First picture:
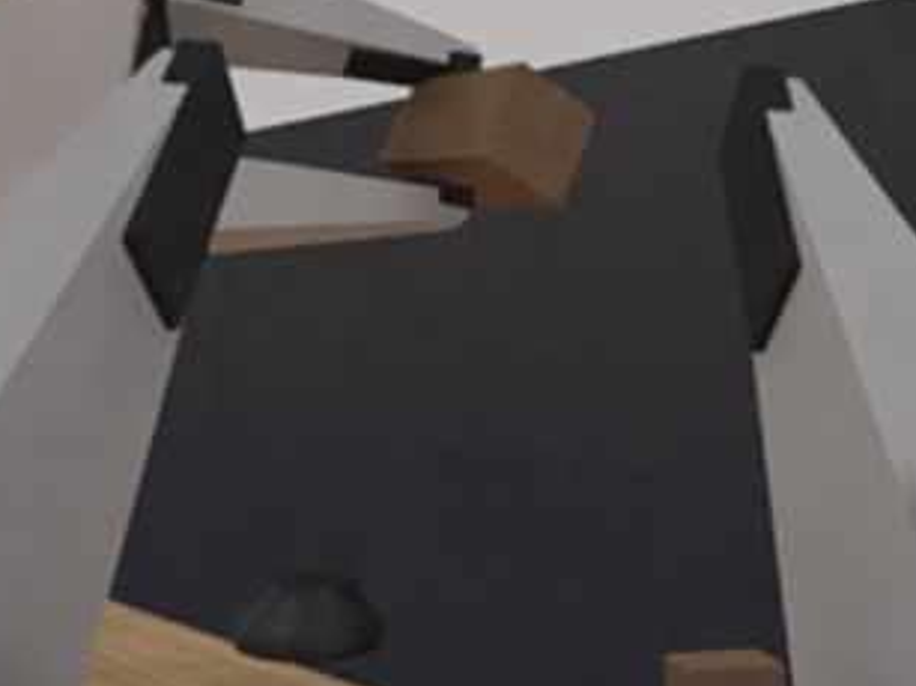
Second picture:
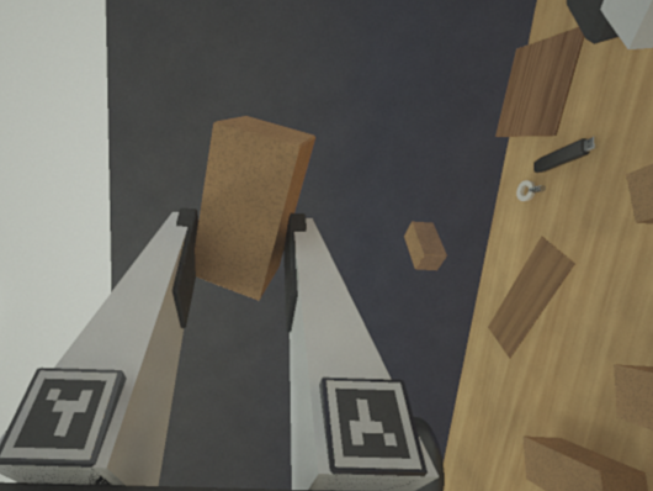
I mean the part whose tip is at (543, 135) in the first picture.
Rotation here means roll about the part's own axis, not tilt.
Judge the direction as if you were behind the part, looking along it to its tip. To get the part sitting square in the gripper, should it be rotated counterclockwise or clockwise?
clockwise
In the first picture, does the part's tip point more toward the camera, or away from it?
toward
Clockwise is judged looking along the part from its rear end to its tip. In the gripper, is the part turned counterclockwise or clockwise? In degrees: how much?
counterclockwise, 17°
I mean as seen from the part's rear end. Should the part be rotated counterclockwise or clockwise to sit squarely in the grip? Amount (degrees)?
clockwise, 17°
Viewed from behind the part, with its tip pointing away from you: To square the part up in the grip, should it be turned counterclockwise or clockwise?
clockwise
